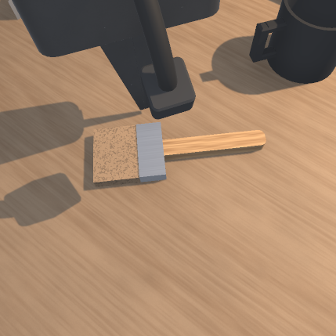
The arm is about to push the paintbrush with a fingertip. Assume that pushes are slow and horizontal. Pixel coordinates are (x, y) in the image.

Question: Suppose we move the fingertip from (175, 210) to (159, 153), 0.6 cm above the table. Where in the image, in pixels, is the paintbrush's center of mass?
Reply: (158, 150)

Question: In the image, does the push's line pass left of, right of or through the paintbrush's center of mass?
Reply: Through it

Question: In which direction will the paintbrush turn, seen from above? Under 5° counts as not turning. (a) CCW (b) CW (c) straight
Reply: c
